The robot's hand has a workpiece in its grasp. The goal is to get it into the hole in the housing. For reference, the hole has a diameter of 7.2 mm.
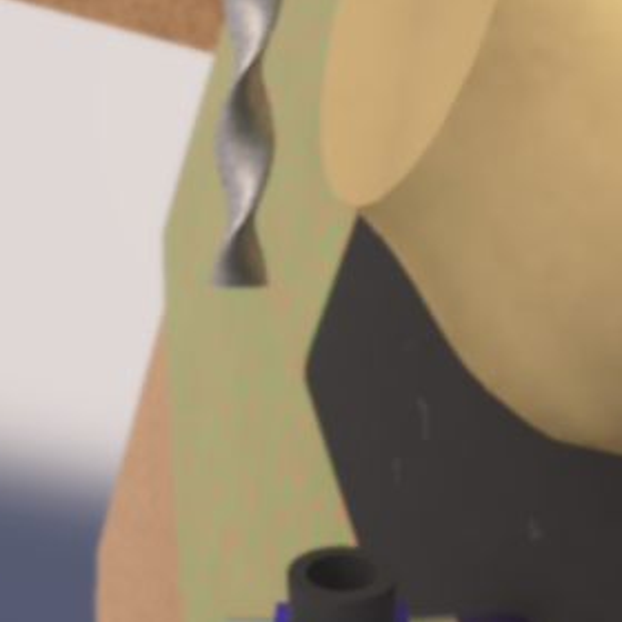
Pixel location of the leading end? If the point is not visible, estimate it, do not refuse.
x=238, y=284
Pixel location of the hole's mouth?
x=341, y=572
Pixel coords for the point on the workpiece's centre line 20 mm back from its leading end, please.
x=248, y=77
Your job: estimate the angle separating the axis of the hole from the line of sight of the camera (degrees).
57.8°
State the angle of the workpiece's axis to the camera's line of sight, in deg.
76.8°
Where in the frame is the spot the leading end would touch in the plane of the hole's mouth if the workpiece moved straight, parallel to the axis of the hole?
x=245, y=544
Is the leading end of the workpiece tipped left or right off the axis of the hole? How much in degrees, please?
Left, 2.6°
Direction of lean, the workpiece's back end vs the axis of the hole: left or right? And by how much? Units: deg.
Right, 2.6°
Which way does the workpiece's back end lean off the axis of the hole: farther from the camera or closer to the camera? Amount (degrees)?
Farther, 1.0°
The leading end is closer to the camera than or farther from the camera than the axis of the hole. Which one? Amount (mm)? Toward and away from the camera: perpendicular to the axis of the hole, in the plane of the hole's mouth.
Farther, 5.9 mm
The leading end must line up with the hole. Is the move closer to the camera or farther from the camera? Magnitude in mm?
Closer, 5.9 mm
